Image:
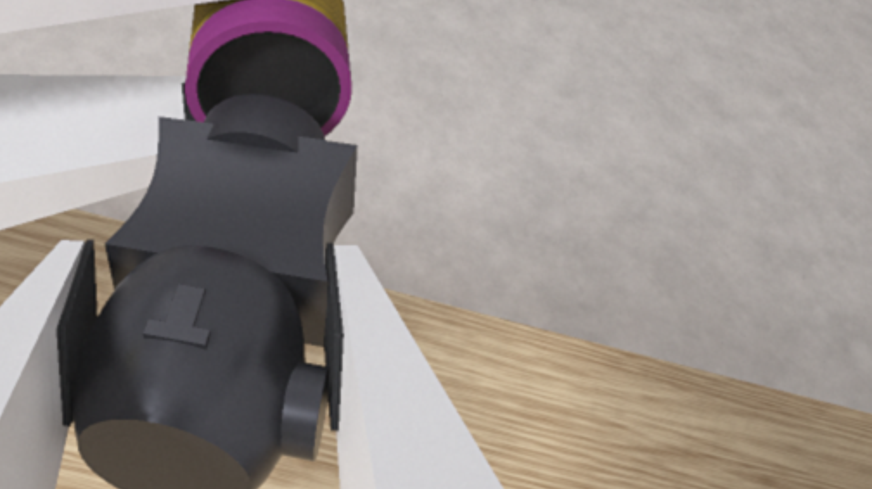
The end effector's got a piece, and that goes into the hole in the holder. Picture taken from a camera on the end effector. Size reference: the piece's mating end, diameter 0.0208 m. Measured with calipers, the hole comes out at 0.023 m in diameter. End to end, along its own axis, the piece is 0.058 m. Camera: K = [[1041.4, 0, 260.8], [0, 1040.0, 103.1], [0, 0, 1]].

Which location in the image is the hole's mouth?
(268, 91)
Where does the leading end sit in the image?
(265, 138)
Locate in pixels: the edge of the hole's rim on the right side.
(338, 92)
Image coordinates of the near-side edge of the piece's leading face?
(265, 94)
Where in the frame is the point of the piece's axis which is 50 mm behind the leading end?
(181, 411)
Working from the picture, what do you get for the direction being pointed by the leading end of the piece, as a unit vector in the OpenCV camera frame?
[0.22, -0.68, 0.70]
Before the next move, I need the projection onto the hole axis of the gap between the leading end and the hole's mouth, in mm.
6.3 mm
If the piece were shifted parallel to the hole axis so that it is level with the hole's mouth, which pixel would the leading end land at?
(266, 114)
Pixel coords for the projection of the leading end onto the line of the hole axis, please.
(268, 115)
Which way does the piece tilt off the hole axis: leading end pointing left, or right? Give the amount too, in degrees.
right, 12.0°
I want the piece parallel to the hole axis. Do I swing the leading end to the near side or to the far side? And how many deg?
far side, 6.6°
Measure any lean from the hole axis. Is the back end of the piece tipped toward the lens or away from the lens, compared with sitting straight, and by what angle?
Away from the lens, 6.6°
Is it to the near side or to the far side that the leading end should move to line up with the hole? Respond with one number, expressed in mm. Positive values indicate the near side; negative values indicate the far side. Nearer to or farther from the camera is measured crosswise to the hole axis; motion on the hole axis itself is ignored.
4.8
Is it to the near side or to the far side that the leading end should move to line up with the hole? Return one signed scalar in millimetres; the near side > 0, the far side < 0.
4.8
